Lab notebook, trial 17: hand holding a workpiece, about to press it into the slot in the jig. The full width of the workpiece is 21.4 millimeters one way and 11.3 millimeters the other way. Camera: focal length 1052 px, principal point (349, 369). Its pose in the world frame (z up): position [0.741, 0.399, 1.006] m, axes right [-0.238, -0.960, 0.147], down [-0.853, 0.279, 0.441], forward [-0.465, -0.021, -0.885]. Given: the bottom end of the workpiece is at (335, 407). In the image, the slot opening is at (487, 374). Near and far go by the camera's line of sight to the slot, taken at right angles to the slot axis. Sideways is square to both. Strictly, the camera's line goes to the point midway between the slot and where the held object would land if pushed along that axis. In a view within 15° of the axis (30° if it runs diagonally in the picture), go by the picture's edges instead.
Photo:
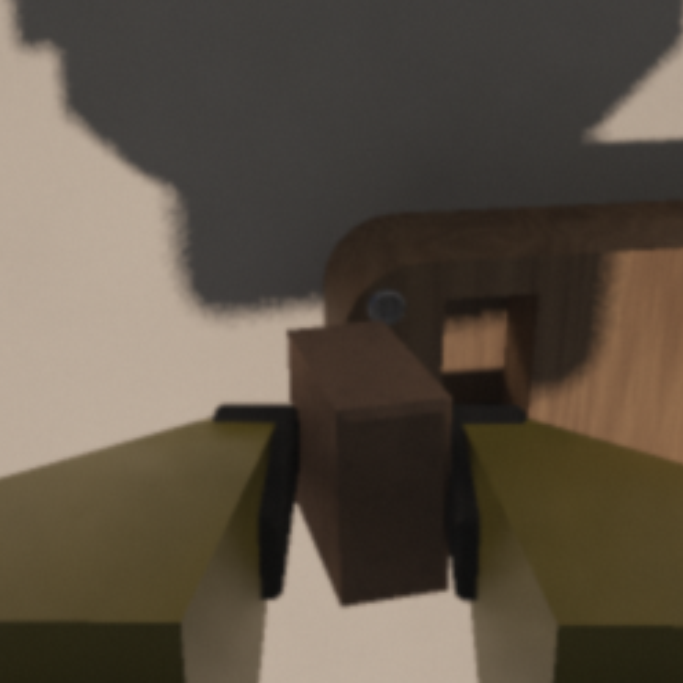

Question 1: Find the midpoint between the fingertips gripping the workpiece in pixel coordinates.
(369, 438)
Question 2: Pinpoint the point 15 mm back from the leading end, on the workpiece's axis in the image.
(367, 460)
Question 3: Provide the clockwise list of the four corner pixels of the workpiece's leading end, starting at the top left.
(293, 334), (372, 326), (374, 476), (299, 485)
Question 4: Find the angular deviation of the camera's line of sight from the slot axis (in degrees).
31
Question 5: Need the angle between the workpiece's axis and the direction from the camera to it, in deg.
26
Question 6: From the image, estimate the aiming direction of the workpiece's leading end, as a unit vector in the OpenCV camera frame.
[-0.24, -0.34, 0.91]
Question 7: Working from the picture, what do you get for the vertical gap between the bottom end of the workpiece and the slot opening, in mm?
10
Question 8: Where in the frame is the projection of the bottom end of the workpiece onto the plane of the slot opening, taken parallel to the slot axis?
(324, 370)
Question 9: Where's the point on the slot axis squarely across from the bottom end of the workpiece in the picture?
(509, 411)
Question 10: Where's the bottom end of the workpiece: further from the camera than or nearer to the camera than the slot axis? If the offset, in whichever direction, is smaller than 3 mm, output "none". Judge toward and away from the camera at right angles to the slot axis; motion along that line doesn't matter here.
Nearer
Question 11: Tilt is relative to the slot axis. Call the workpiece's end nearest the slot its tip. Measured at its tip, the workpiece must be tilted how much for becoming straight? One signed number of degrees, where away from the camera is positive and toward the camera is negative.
-3°
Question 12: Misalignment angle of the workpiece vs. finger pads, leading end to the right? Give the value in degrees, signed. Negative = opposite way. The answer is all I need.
-15
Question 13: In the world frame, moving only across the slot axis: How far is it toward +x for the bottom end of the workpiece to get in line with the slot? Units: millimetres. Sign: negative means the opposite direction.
-7
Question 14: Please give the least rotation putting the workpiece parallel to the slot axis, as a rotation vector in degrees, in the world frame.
[-7, -4, 0]
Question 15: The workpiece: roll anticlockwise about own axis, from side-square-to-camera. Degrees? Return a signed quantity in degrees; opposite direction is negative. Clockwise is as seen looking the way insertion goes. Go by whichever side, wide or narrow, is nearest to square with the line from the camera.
-27
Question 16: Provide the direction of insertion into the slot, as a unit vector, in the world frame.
[0.00, 0.00, -1.00]
